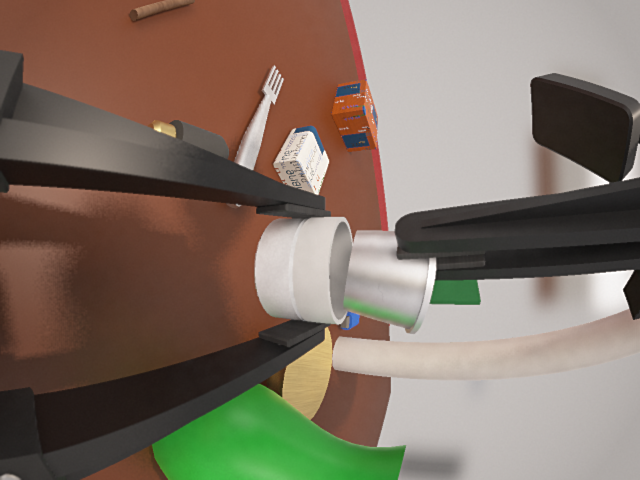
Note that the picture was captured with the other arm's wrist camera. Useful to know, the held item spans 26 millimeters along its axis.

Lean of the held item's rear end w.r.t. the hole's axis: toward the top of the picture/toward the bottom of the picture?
down
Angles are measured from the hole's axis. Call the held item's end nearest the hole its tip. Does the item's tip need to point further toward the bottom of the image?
Yes
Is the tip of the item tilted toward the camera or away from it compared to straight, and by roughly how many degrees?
Toward the camera, 8.0°
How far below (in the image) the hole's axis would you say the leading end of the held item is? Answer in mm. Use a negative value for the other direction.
-0.2
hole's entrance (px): (343, 270)
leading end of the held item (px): (351, 270)
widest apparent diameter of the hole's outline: 98 px
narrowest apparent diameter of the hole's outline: 24 px
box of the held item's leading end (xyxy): [343, 230, 357, 309]
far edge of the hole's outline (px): (353, 270)
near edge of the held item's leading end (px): (347, 270)
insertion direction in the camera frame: [-0.95, 0.00, 0.32]
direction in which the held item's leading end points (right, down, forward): [-0.97, -0.15, 0.20]
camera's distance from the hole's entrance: 9.7 cm
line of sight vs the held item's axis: 86.2°
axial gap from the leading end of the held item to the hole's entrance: 3.0 mm
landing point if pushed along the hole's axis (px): (343, 269)
